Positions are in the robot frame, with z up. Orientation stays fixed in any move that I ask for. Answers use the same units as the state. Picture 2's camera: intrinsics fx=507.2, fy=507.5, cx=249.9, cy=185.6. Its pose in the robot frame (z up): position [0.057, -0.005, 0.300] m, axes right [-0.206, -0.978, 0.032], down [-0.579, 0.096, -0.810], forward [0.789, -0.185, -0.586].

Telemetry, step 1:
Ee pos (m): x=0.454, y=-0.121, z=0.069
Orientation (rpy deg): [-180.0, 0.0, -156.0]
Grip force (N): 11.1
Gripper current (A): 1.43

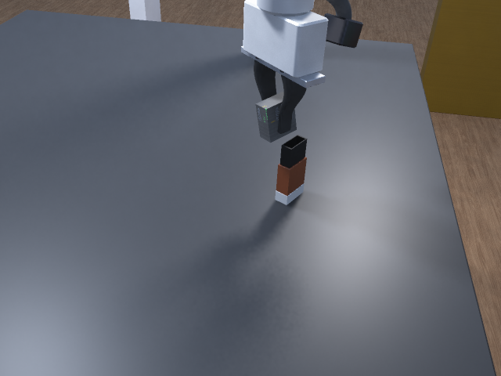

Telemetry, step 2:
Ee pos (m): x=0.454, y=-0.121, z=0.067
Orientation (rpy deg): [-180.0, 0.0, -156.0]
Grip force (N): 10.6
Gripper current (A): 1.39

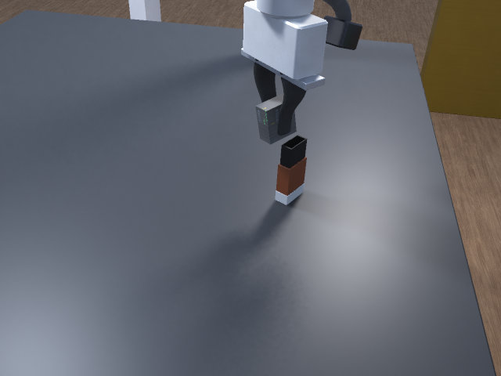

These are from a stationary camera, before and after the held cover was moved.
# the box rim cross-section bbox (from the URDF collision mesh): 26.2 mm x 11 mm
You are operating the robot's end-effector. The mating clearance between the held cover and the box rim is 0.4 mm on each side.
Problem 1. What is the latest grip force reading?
10.6 N
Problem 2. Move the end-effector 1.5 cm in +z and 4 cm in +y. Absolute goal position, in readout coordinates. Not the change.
x=0.454, y=-0.081, z=0.082
